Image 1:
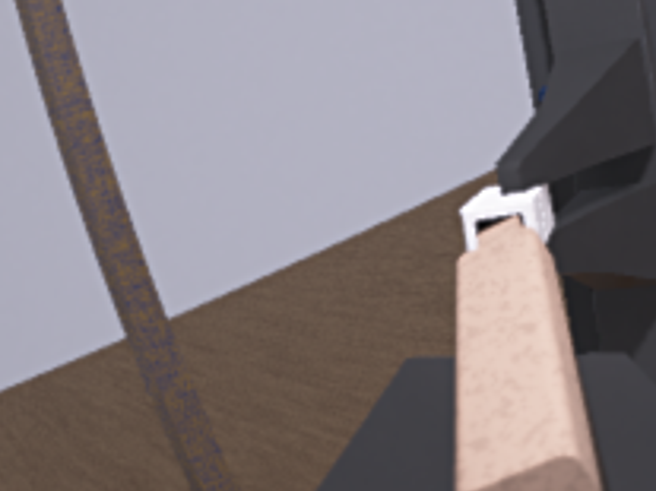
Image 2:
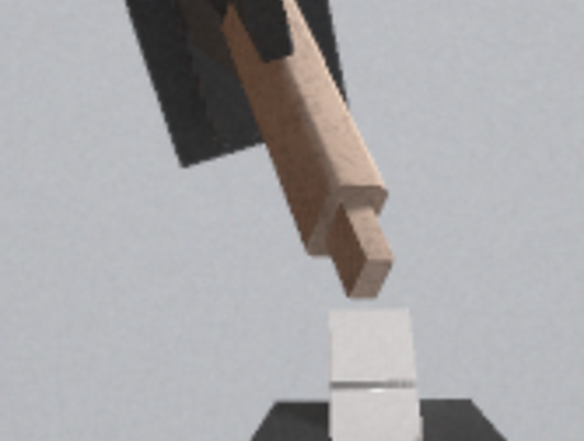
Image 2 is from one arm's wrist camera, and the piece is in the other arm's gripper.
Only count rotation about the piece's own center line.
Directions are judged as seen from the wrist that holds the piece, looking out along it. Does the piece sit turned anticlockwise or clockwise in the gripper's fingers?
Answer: Anticlockwise
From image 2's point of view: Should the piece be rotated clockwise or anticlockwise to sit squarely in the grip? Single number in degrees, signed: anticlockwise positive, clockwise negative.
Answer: 28
